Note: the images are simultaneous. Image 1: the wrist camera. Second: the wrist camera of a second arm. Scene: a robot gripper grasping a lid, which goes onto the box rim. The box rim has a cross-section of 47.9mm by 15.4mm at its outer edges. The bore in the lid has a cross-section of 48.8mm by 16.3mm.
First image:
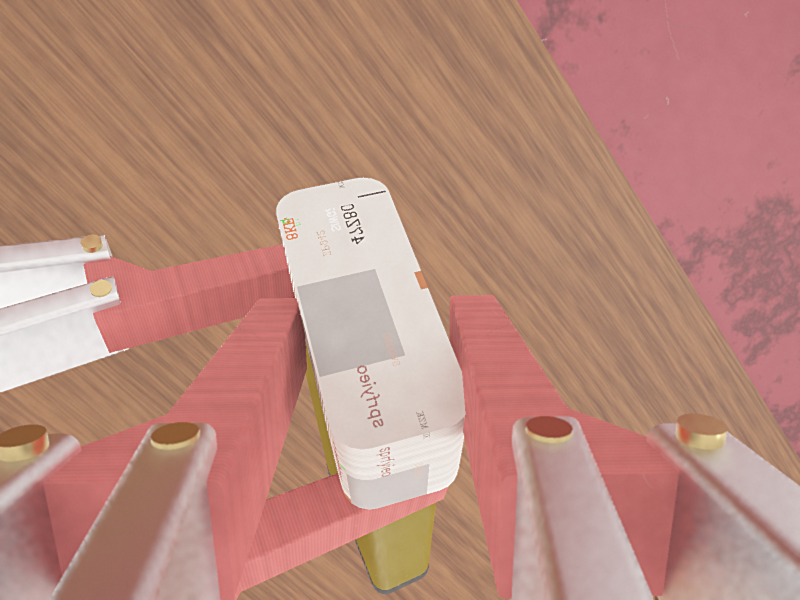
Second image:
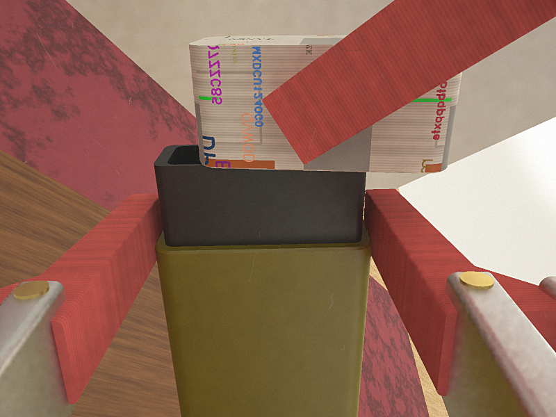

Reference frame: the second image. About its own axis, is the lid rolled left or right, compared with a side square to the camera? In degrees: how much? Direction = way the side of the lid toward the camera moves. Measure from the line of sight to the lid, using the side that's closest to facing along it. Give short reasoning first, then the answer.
Across its leading end, its midline runs from (207, 152) to (441, 157)
Square to the camera, that would run from (206, 153) to (440, 156)
So it's rolled about 1° left
=> left, 1°

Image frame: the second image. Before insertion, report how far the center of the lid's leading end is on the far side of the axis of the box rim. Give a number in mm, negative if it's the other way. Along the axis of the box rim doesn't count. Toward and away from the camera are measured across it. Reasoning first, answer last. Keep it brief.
The second image: leading end at (320, 155), box rim at (261, 153)
The first image: leading end at (369, 370), box rim at (356, 313)
Let g be the gap along the axis, d the offset away from the second image's camera, and s the offset to the right in the second image
s ≈ 13.9 mm
In the second image it looks -0.9 mm out along the axis: 0.95 g + 0.32 d - 0.02 s = -0.9
In the first image it looks 1.4 mm across the axis (right is positive): 0.97 d + 0.26 s = 1.4
Solving: g = 0.1 mm, d = -2.3 mm
=> -2.3

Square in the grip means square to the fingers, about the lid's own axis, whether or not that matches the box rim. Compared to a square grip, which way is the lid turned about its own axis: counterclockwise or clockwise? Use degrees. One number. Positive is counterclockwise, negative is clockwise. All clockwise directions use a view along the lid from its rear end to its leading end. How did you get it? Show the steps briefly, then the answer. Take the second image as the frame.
Across its leading end, its midline runs from (207, 152) to (441, 157)
Square in the fingers, that would run from (218, 143) to (443, 168)
So it's rolled about 15° counterclockwise
=> 15

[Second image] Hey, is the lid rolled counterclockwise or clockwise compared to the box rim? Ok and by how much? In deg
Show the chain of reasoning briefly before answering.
Across its leading end, its midline runs from (207, 152) to (441, 157)
Matched to the box rim, that would run from (204, 157) to (437, 152)
So it's rolled about 7° clockwise
=> clockwise, 7°

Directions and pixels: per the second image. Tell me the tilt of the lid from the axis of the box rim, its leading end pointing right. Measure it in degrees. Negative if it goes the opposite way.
0

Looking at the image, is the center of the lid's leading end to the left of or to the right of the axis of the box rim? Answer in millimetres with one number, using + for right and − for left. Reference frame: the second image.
13.9

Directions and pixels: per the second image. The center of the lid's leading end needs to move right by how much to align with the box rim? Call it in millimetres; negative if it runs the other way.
-13.9
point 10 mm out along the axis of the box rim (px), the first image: (353, 283)
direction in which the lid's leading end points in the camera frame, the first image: [0.00, 0.60, 0.80]
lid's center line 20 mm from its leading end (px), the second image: (323, 64)
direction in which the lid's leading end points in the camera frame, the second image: [0.02, 0.90, 0.43]
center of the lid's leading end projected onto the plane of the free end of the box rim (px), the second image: (320, 155)
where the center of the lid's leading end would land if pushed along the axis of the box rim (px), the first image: (369, 370)
